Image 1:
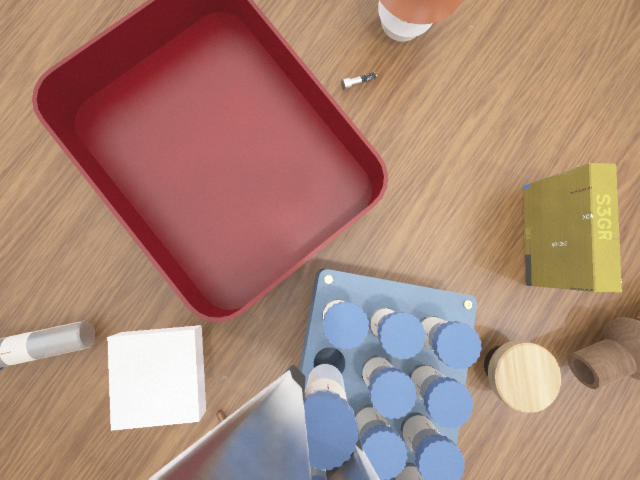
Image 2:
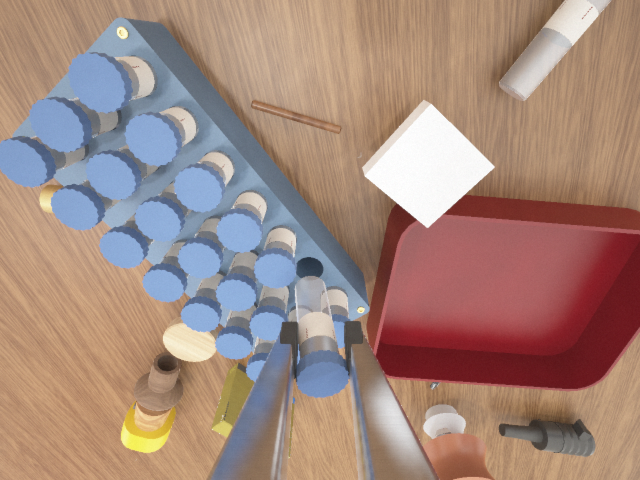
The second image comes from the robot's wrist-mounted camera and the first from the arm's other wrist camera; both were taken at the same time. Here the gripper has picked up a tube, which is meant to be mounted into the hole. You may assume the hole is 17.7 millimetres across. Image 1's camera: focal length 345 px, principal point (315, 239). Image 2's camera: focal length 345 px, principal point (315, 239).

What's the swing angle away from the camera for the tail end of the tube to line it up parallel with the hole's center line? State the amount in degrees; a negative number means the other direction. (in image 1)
6

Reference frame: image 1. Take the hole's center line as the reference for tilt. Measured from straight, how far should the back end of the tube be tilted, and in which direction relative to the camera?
6°, away from the camera

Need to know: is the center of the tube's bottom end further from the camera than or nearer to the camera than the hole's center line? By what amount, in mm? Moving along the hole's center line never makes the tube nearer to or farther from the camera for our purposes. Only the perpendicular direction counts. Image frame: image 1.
1 mm further

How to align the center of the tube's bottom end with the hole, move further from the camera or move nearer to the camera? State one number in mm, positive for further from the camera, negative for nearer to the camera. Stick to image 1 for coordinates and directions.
-1

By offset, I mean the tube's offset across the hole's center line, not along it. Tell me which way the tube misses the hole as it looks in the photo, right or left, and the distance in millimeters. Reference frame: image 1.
Left, 4 millimeters

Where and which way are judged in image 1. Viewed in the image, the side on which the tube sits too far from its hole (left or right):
Left

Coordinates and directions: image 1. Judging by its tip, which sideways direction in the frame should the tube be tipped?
Left

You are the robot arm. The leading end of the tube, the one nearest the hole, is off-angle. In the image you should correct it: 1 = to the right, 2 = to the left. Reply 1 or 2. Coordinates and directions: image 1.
2
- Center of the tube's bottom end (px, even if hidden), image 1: (325, 382)
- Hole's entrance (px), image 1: (329, 363)
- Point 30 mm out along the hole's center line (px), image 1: (335, 382)
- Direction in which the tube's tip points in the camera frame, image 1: [0.04, 0.15, 0.99]
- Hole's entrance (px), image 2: (309, 269)
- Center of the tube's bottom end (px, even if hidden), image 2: (310, 287)
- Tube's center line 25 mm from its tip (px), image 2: (314, 318)
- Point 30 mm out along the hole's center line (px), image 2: (307, 300)
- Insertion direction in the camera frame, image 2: [0.02, -0.49, 0.87]
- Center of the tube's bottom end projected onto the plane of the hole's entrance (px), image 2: (311, 263)
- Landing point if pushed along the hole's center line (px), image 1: (322, 367)

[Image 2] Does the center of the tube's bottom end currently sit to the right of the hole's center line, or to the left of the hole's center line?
Right

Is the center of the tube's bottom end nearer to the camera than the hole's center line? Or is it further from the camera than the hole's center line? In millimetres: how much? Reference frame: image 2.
4 mm nearer

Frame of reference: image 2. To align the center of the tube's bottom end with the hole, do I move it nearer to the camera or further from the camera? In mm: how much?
4 mm further
